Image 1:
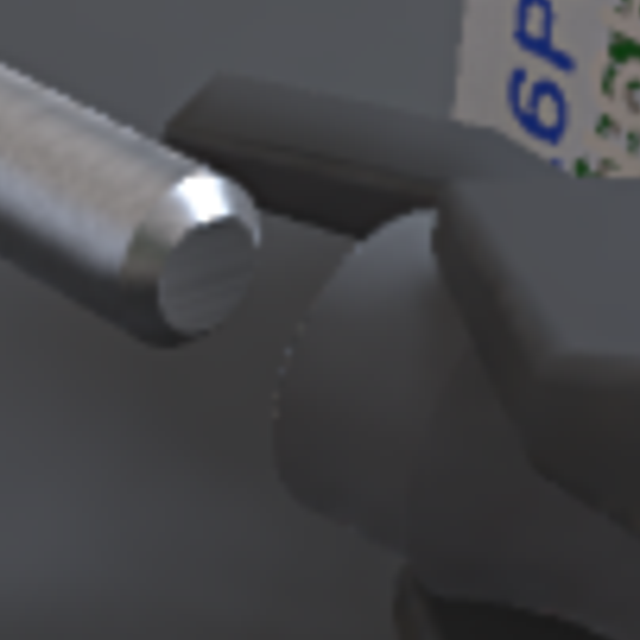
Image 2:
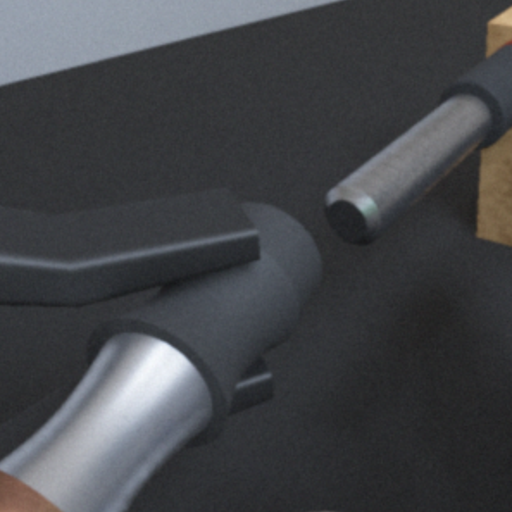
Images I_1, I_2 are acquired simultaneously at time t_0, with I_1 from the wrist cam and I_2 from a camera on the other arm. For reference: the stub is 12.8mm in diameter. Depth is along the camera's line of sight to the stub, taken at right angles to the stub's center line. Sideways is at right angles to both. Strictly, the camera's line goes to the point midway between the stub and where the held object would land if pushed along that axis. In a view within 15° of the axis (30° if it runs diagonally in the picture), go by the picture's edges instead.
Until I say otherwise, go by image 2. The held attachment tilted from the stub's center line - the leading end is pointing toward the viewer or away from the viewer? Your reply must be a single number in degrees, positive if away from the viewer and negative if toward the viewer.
+4
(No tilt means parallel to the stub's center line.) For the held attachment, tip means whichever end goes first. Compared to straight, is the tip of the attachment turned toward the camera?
No
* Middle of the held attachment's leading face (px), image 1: (375, 361)
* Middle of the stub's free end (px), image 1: (207, 273)
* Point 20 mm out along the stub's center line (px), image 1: (410, 384)
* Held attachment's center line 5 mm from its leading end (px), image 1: (439, 391)
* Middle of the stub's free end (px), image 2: (346, 220)
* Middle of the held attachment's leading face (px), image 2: (267, 254)
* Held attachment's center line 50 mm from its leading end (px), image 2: (72, 481)
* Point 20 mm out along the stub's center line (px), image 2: (285, 272)
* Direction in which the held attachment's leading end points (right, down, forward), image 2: [0.36, -0.46, 0.81]
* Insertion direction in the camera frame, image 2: [0.49, -0.40, 0.77]
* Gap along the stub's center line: 20.0 mm
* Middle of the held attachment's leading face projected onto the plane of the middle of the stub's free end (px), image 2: (331, 203)
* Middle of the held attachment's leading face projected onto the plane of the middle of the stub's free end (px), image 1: (172, 250)
